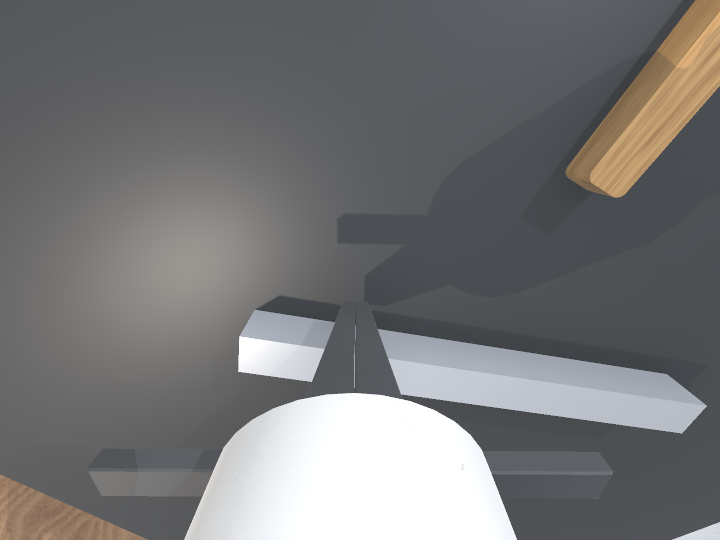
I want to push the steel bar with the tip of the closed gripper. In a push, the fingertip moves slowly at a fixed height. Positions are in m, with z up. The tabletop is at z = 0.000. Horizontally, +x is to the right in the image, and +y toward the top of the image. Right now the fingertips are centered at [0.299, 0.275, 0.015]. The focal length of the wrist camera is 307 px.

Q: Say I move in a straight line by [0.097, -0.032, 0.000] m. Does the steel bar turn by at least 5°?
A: No.

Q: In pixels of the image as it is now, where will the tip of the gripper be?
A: [540, 367]

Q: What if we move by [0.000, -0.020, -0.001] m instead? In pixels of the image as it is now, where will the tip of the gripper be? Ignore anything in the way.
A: [355, 348]

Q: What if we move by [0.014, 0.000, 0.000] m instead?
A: [385, 316]
